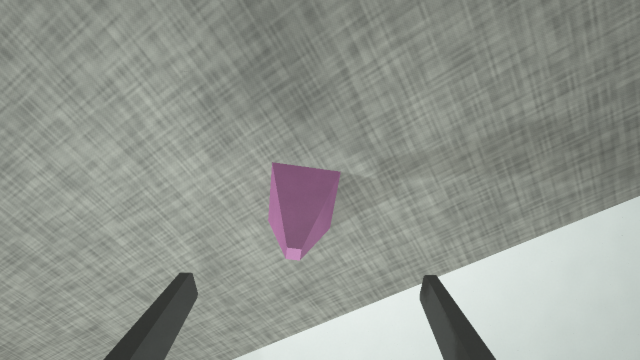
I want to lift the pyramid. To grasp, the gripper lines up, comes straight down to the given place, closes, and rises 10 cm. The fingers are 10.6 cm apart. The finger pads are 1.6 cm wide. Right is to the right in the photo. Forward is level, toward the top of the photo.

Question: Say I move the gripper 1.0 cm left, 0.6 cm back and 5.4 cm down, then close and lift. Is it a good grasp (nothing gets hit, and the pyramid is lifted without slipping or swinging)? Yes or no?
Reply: Yes

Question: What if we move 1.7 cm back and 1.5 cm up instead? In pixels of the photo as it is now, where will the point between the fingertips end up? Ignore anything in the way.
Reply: [306, 339]

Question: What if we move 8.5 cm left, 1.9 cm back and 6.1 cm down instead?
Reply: [197, 236]

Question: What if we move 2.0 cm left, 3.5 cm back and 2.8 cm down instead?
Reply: [280, 289]

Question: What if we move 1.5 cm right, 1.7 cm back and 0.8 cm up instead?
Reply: [340, 326]

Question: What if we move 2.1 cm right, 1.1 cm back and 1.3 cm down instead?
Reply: [348, 281]

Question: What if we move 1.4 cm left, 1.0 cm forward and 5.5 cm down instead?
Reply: [290, 206]

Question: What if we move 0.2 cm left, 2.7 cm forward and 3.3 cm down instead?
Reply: [306, 199]

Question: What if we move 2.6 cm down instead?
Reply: [310, 248]
